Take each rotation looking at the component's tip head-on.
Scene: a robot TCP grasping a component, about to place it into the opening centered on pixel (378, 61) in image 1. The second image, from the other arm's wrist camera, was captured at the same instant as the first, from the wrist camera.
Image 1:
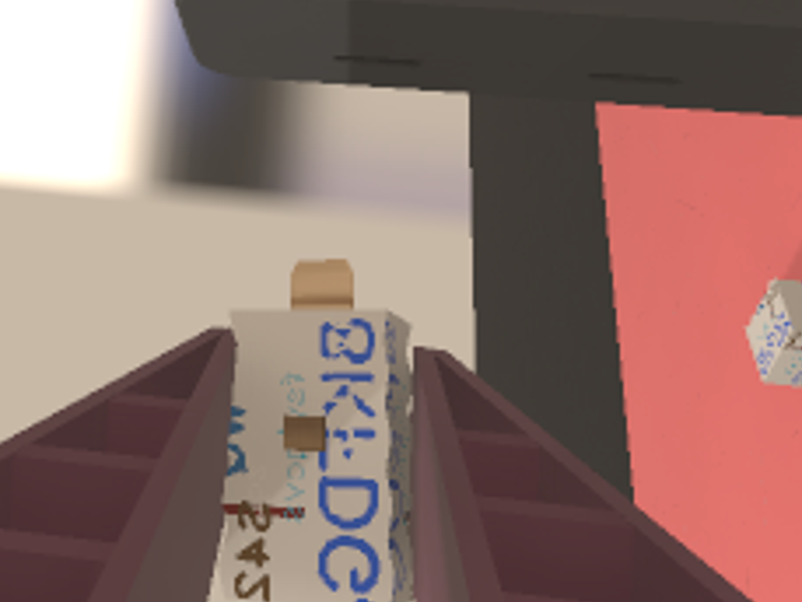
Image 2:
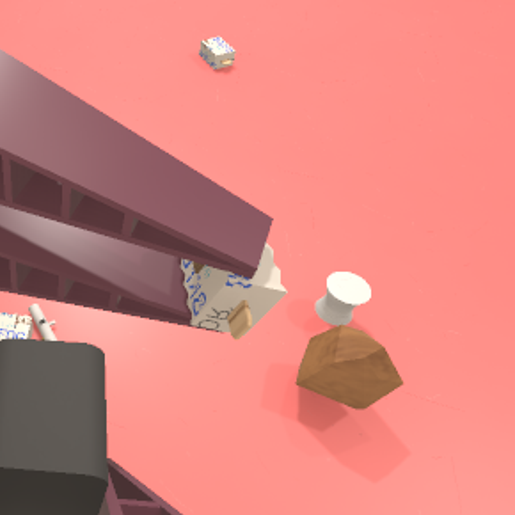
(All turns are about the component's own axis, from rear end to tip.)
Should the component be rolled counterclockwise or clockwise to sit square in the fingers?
Counterclockwise
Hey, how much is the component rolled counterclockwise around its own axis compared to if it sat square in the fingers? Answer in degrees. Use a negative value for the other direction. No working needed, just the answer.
-14
